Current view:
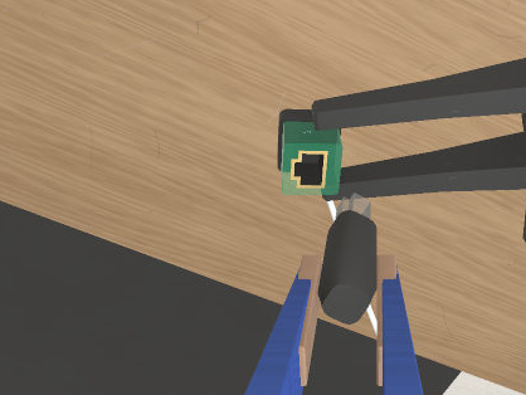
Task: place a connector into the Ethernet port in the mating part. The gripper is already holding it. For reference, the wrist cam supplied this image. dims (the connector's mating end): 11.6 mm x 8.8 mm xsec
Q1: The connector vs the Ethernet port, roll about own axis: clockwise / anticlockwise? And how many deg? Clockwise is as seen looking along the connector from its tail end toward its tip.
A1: Clockwise, 25°
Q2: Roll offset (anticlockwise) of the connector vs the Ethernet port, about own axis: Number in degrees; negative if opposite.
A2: -25
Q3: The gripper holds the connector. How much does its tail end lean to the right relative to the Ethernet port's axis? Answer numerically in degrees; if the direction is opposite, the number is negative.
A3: -9
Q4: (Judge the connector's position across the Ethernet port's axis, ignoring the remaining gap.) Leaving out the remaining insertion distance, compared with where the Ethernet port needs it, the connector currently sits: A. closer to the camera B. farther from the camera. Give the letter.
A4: B
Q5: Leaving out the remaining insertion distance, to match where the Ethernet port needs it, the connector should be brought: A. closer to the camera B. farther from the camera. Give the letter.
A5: A
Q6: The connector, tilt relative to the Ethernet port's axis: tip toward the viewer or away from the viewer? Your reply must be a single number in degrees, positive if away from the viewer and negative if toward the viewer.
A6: 9
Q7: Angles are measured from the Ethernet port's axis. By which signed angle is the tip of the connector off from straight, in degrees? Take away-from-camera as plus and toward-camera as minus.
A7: +9°
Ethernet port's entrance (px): (312,169)
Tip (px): (354,209)
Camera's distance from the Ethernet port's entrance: 17.5 cm
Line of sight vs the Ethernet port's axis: 32°
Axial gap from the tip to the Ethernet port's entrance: 1.7 mm
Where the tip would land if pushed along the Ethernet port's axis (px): (353,206)
